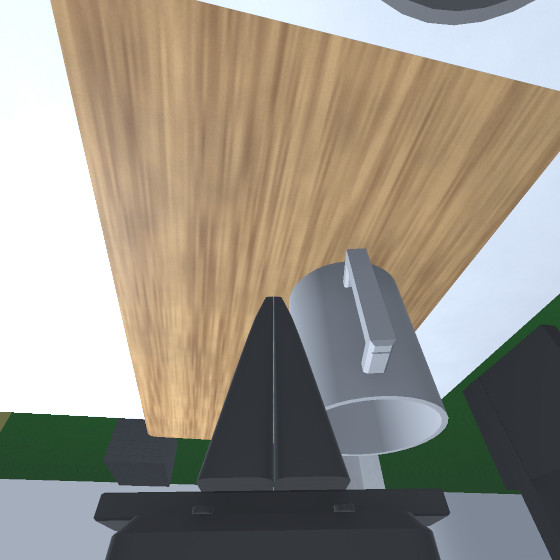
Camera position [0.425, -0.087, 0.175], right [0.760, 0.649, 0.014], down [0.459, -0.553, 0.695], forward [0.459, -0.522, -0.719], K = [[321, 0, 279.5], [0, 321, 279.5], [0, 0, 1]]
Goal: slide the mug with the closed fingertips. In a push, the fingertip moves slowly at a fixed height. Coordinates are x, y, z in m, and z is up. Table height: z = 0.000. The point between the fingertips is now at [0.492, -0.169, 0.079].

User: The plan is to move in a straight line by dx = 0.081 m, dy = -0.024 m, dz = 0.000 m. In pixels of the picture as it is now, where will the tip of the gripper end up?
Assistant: [351, 380]

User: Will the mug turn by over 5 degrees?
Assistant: No.

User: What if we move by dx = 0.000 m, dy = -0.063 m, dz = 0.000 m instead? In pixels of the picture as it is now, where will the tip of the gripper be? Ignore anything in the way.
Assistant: [200, 361]

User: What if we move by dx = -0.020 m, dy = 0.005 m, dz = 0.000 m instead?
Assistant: [245, 273]

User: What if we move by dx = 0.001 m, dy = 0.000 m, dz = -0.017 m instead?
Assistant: [275, 275]

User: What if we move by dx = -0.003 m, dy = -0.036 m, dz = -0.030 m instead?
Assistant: [228, 292]
